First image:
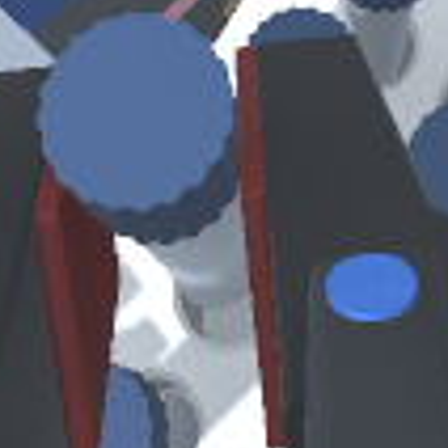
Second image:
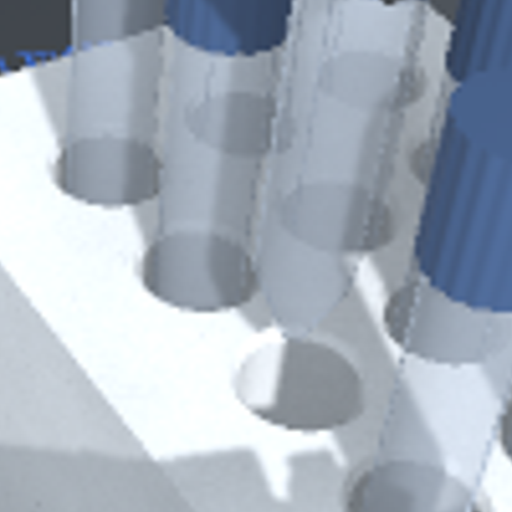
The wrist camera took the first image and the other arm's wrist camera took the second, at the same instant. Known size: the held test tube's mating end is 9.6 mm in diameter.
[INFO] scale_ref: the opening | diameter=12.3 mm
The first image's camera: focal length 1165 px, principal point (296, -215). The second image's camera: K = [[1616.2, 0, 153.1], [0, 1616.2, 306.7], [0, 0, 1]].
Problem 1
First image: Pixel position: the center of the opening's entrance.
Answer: (228, 290)
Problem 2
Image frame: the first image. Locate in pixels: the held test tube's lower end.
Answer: (221, 272)
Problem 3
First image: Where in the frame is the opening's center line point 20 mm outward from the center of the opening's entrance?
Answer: (218, 270)
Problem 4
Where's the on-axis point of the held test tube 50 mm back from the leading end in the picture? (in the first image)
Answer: (183, 199)
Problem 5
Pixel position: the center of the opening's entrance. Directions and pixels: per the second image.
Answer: (301, 377)
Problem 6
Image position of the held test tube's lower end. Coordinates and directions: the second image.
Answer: (293, 332)
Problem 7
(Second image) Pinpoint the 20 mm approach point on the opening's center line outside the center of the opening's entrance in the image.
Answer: (330, 226)
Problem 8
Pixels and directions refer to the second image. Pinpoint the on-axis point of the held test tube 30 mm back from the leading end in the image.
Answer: (339, 80)
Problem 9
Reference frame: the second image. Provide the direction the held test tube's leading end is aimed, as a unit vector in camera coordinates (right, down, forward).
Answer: [-0.07, 0.71, 0.70]
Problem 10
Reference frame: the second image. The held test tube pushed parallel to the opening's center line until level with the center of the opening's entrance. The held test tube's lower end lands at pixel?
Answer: (285, 375)
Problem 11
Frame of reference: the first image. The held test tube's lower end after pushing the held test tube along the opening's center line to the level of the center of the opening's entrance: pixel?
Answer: (224, 277)
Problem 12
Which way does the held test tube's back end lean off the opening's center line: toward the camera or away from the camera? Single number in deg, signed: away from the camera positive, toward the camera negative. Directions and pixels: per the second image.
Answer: 0.0
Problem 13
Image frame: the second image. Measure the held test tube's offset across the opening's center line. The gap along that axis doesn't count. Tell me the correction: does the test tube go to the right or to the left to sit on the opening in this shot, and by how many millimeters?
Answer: To the right, 1.6 millimeters
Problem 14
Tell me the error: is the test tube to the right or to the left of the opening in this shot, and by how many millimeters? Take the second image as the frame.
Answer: To the left, 1.6 millimeters
